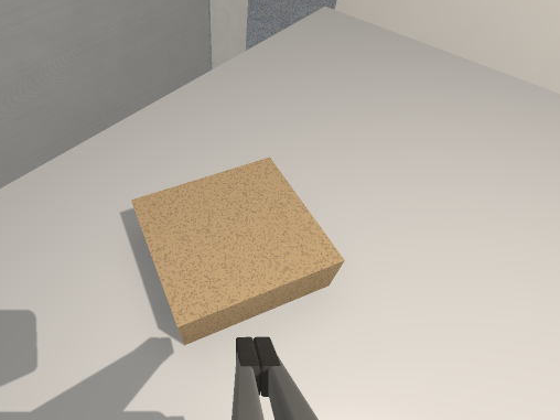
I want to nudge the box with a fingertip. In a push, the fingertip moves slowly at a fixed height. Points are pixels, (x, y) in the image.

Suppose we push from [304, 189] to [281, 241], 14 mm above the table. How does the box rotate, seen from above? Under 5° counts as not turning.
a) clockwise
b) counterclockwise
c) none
a

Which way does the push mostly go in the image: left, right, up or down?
down
